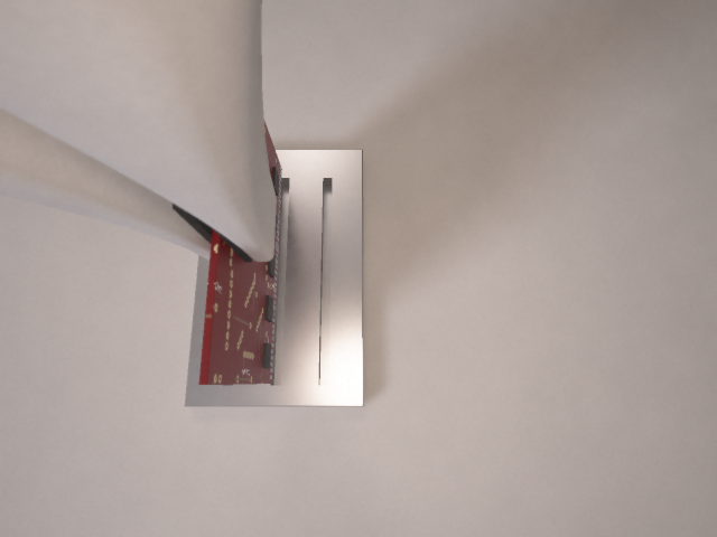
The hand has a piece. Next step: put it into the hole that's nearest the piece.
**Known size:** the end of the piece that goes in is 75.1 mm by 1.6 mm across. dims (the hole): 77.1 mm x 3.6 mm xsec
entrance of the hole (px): (280, 275)
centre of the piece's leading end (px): (275, 269)
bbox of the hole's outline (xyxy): [270, 177, 289, 385]
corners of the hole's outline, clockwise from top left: (280, 177), (289, 177), (281, 385), (270, 385)
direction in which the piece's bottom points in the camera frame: [0.00, 0.25, 0.97]
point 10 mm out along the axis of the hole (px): (275, 268)
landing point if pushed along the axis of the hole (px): (280, 276)
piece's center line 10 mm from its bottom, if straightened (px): (269, 262)
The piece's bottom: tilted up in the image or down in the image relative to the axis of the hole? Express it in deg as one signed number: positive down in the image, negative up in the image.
0
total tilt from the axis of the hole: 0 deg
